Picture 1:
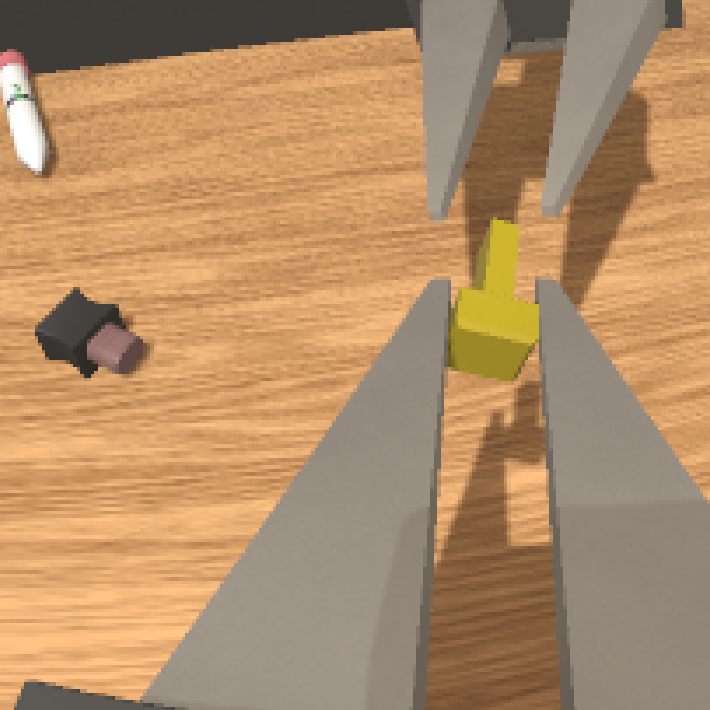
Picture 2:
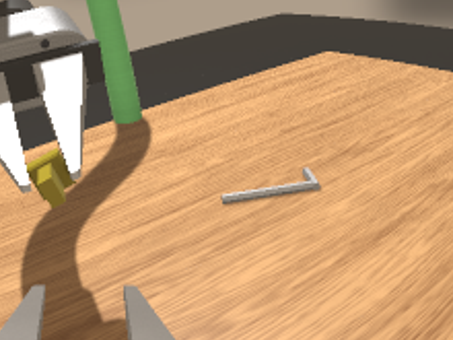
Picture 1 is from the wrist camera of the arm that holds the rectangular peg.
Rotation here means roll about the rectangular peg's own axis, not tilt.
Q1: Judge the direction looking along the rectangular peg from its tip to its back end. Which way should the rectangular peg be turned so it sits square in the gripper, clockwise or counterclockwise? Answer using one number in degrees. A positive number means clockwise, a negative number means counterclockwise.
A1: 16
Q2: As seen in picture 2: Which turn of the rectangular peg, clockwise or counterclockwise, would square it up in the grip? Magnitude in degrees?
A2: Clockwise, 16°
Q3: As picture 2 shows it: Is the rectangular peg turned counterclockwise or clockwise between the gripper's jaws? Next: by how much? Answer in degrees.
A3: Counterclockwise, 16°
